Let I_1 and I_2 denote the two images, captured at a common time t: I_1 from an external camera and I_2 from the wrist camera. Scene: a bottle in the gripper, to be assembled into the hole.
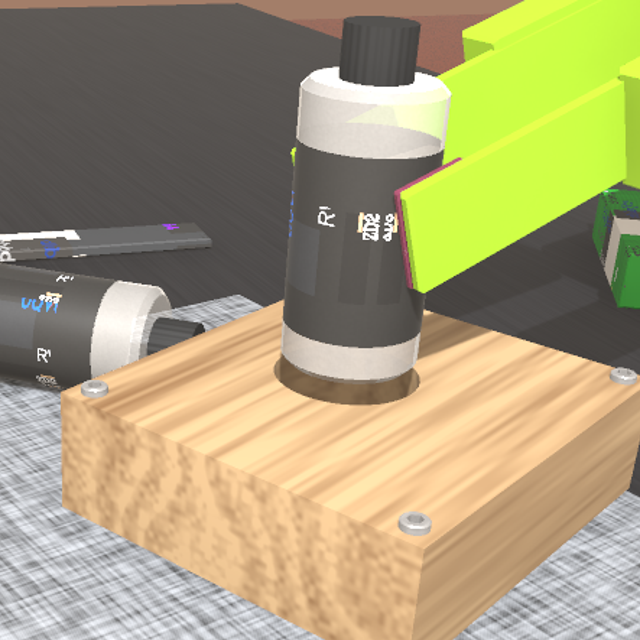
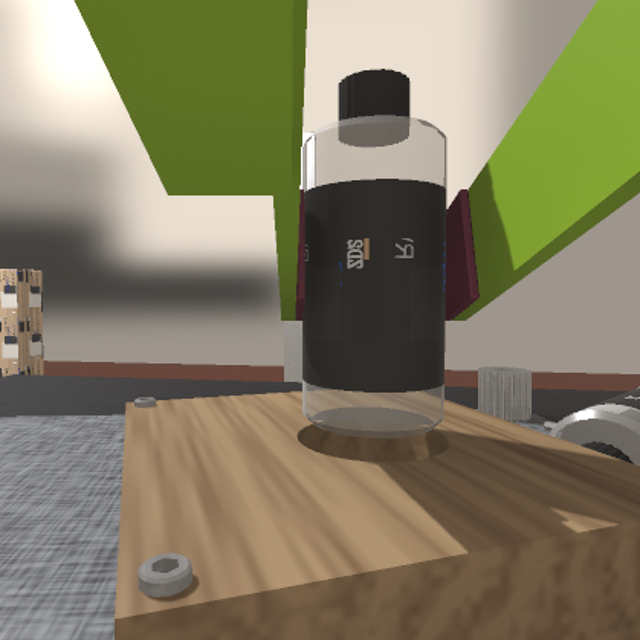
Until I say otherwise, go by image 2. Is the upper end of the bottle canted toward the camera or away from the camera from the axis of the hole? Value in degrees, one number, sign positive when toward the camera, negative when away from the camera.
0
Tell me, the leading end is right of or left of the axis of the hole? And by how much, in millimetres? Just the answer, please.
0.0 mm
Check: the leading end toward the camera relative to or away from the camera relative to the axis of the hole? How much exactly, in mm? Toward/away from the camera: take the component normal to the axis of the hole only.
Away, 0.1 mm
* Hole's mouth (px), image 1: (346, 373)
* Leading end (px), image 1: (347, 359)
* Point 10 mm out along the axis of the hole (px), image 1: (350, 335)
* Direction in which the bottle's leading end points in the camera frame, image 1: [-0.04, 0.89, 0.45]
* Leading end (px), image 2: (371, 420)
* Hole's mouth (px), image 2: (371, 436)
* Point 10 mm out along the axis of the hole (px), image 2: (371, 394)
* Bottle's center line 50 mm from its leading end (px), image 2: (372, 207)
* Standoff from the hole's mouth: 3.9 mm
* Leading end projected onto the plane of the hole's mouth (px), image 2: (371, 436)
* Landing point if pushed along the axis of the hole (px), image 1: (346, 373)
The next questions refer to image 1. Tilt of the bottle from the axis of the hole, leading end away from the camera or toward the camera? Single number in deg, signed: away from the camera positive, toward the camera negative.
0
